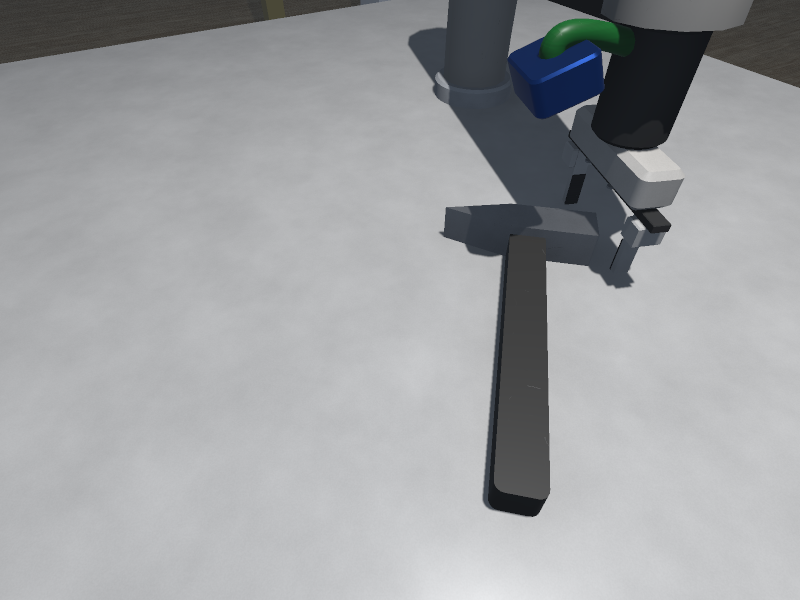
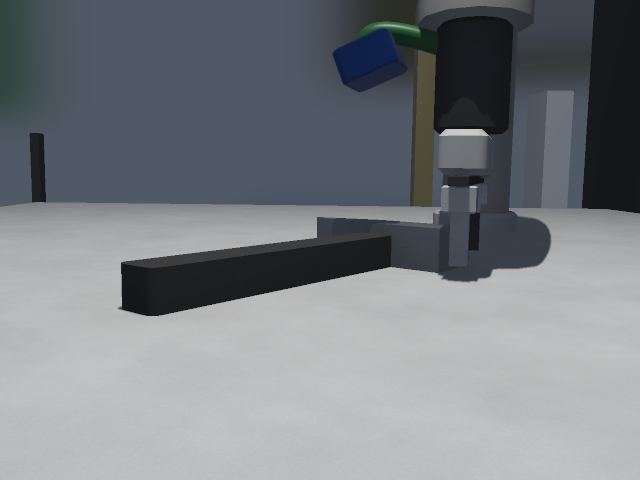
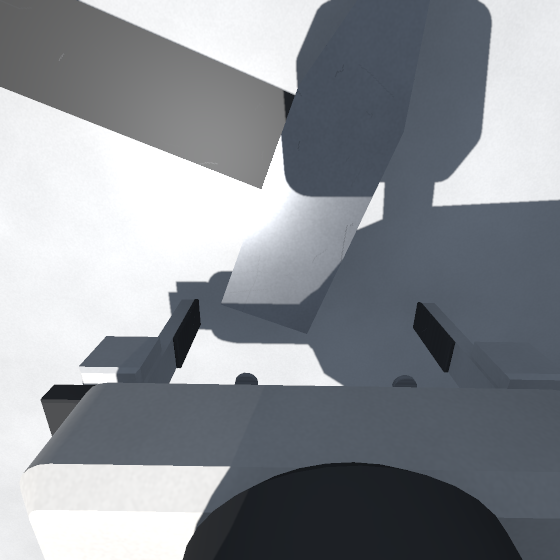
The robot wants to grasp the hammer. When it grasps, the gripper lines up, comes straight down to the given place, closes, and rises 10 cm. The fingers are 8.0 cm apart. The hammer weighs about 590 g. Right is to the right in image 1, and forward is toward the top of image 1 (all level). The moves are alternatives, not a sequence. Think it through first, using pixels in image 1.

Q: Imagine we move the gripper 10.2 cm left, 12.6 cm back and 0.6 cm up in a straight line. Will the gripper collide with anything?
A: Path of the gripper's tip: (591, 233) to (480, 361)
Height above the table: 0.7 cm to 1.3 cm
After 4.5 cm, a finger hits the hammer at (545, 207).
Answer: Yes.

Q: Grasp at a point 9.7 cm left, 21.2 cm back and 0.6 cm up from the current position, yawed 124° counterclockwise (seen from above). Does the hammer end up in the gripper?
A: Open fingertips: (453, 582) and (564, 458)
Their height above the table: 1.3 cm
Way in: clear.
The fingers overlap it by 0.8 cm from their tips.
They only catch its edge, so the first finger pushes it aside.
Answer: No.
